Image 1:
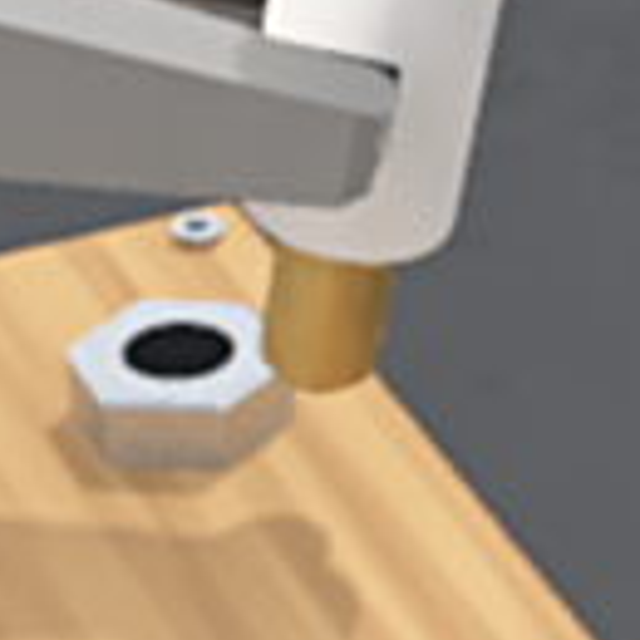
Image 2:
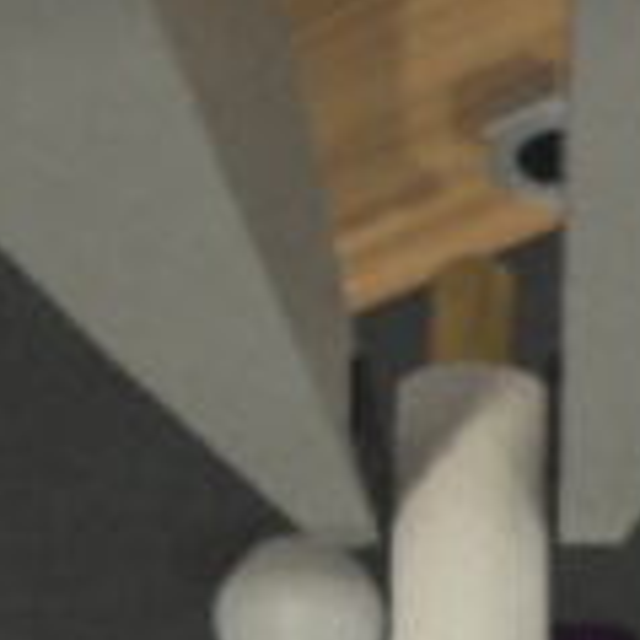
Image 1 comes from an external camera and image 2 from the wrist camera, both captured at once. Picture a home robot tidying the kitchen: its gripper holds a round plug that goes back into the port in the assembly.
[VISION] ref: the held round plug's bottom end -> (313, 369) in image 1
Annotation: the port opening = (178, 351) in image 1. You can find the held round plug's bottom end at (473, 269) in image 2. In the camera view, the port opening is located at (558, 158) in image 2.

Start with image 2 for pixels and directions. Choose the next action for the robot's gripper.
Tilt the round plug's tail end 11.4° to the near side, pivoting on its leading end. Shift the round plug 8.5 mm right and 11.8 mm to the near side. Then slide it straight in.
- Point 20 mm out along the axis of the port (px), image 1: (162, 107)
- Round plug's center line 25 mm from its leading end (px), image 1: (372, 61)
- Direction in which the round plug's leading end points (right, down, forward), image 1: [-0.15, 0.77, 0.61]
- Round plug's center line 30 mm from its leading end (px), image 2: (469, 544)
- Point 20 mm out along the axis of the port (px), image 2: (562, 317)
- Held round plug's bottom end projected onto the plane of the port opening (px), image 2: (474, 234)
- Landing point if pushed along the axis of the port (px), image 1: (315, 425)
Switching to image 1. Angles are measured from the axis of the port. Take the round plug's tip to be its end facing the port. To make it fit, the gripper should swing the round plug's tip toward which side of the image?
Right
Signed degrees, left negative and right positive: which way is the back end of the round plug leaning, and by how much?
+10.9°
